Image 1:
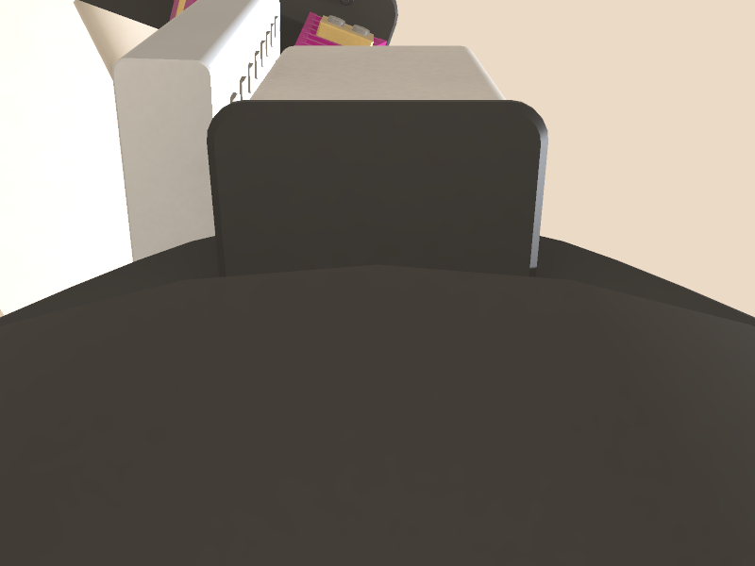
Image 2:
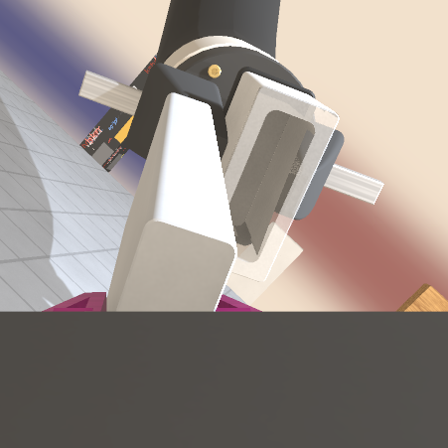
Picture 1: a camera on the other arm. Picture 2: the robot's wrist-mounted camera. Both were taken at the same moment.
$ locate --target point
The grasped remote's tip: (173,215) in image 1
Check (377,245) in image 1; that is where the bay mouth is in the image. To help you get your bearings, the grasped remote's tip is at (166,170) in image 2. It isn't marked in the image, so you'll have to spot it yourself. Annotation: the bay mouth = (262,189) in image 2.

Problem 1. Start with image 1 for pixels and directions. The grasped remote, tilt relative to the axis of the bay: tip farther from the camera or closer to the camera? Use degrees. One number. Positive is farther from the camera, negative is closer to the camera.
1
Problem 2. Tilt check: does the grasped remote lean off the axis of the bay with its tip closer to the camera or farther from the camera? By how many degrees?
Farther, 1°
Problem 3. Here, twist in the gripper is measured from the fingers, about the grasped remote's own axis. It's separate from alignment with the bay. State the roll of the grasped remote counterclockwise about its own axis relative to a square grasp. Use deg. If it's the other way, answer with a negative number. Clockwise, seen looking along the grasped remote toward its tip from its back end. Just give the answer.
-18
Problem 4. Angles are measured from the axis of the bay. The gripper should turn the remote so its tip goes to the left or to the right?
So the tip goes to the left.
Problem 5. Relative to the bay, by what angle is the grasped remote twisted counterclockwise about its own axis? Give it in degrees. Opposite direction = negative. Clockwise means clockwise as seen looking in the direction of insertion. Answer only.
2
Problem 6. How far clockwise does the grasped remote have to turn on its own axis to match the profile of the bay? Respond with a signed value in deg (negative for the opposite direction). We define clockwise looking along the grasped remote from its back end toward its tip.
2
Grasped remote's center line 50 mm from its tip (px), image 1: (222,122)
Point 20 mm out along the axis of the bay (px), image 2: (272,208)
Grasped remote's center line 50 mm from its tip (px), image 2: (160,222)
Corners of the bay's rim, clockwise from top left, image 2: (269,106), (318,125), (255,265), (210,249)
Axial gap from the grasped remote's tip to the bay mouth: 0.9 mm
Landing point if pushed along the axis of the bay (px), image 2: (166,169)
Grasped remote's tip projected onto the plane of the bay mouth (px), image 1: (172,217)
